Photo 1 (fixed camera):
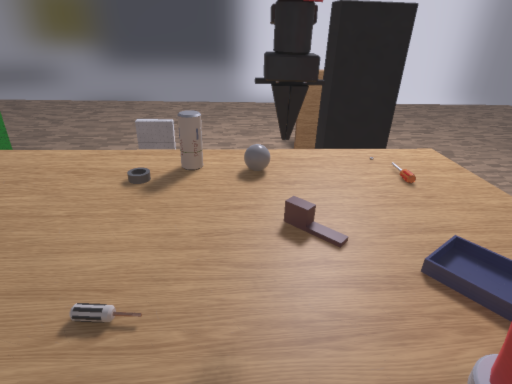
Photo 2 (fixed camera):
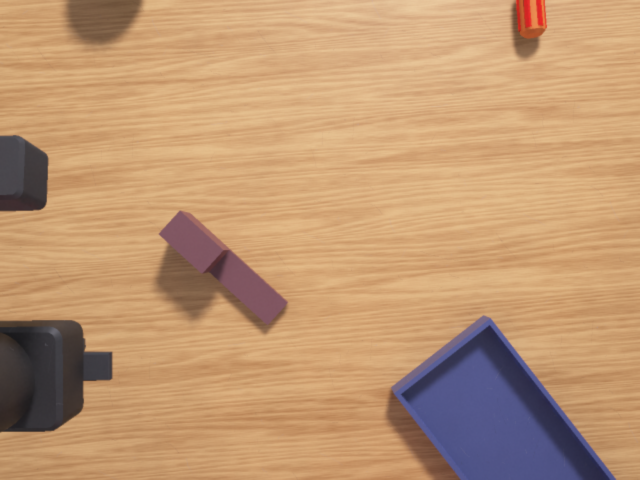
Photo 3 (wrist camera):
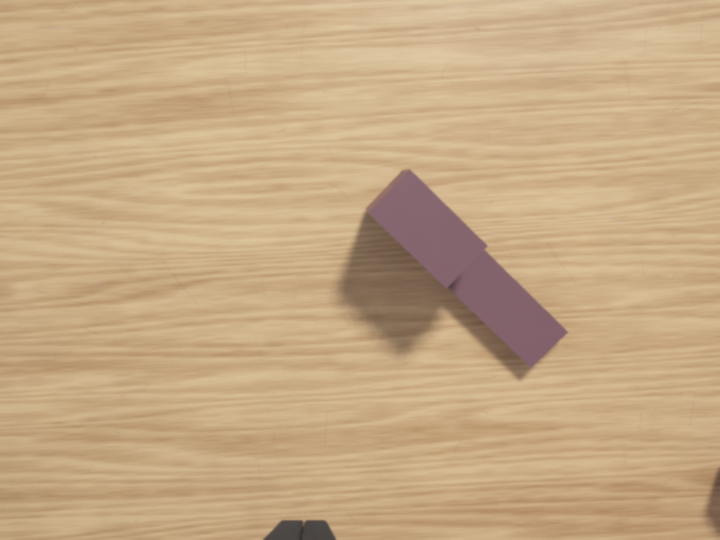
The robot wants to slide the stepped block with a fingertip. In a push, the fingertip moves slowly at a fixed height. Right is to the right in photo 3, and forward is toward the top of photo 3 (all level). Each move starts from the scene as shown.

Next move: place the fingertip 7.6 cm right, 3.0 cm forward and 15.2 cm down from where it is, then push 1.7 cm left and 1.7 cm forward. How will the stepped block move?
It slides along with almost no turn.

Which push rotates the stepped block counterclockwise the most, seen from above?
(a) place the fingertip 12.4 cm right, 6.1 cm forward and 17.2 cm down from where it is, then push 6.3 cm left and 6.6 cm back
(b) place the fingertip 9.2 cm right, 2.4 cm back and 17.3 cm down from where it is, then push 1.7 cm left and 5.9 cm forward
(b)

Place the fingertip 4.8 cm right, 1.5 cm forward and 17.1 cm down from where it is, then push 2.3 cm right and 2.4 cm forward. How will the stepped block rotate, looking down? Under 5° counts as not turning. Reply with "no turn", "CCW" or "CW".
CCW

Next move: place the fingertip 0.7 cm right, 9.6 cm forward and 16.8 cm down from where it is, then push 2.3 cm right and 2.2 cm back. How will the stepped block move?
It slides along with almost no turn.

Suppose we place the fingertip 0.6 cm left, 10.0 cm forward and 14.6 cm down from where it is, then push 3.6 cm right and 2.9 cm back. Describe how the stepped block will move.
It slides along with almost no turn.

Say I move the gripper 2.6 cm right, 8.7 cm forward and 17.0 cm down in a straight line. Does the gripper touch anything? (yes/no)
yes
